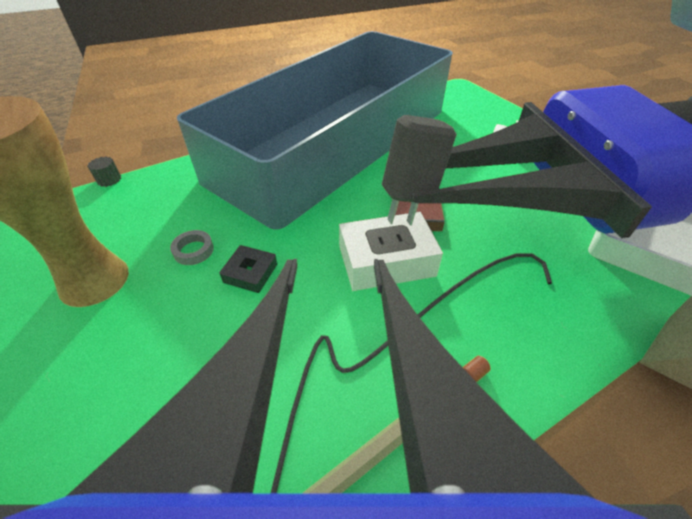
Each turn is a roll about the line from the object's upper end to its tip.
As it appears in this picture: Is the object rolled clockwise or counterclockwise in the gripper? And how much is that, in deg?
Clockwise, 2°

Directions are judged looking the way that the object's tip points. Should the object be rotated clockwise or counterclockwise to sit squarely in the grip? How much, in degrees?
Counterclockwise, 2°

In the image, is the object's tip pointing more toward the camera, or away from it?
Away
